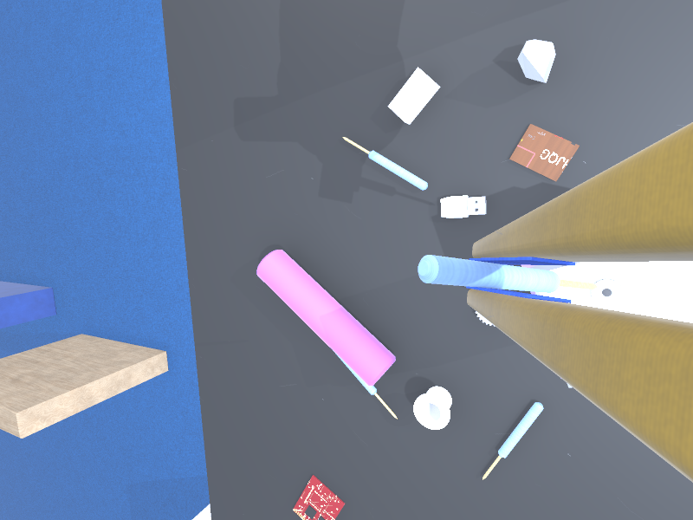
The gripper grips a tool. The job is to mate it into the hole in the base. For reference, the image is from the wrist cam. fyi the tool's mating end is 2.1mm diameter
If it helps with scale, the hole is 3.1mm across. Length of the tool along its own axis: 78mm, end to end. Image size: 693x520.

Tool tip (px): (596, 286)
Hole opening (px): (606, 292)
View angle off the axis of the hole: 14°
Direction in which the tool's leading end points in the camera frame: [0.83, 0.09, 0.55]
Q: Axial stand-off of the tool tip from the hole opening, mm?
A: Can't tell exactly from nearly end-on: roughly 18 to 38 mm. A look from the side would settle it.
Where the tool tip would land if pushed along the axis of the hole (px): (591, 272)
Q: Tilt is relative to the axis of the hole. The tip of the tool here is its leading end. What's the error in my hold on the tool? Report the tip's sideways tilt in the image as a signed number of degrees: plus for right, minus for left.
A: 30°
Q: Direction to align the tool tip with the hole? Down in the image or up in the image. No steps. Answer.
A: Down
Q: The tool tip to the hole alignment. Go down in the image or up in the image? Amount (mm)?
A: Down, 7.4 mm
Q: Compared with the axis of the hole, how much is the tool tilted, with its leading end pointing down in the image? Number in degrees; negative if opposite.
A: 10
